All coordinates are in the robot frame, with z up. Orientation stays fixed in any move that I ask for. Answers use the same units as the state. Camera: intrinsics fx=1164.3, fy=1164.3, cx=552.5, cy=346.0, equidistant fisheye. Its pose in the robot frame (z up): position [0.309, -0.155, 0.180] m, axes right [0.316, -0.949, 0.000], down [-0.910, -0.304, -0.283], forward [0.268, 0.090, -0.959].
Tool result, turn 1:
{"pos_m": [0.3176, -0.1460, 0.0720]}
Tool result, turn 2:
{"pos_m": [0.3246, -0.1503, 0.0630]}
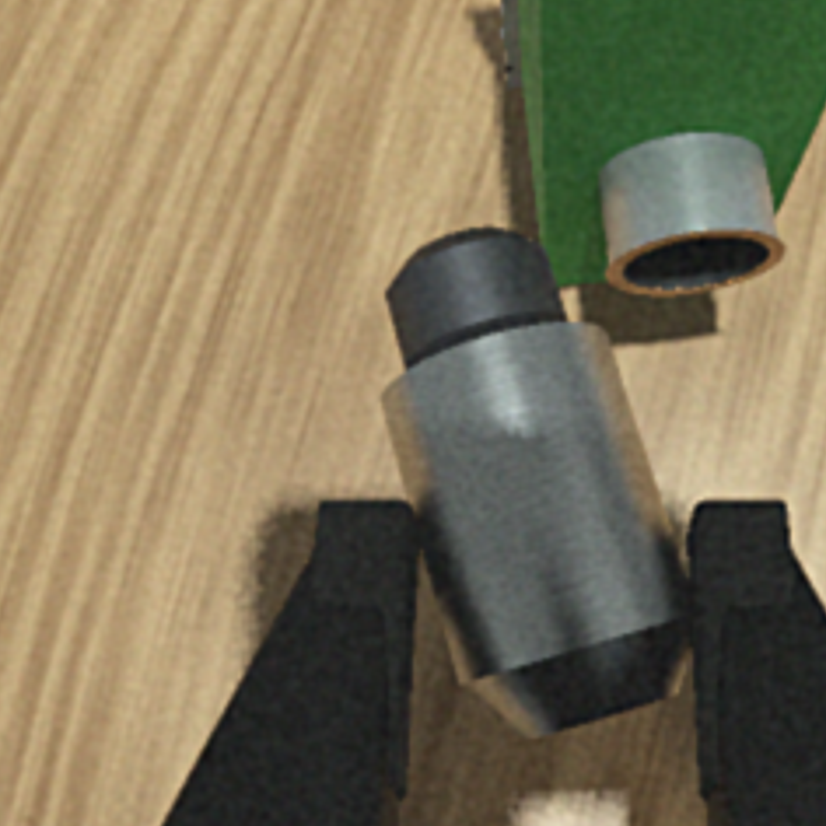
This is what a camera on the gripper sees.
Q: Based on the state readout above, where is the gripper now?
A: [0.3246, -0.1503, 0.0630]
